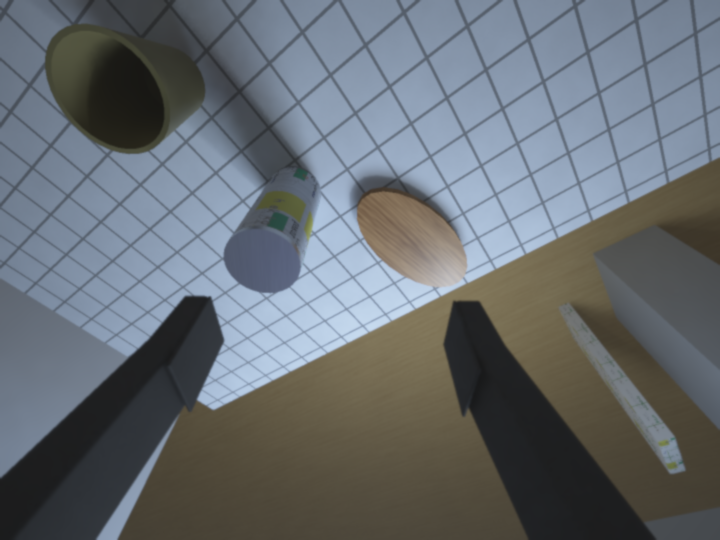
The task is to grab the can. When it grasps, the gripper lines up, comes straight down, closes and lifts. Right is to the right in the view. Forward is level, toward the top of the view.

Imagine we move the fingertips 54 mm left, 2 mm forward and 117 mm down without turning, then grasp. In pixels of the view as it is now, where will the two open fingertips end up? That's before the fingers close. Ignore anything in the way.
[201, 198] and [333, 201]

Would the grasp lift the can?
No.

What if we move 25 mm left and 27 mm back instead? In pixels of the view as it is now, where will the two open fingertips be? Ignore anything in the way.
[178, 365] and [382, 368]

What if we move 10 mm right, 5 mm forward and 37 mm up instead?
[201, 393] and [511, 398]

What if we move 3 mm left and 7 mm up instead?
[204, 332] and [444, 337]

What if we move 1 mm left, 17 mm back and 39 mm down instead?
[250, 291] and [424, 294]
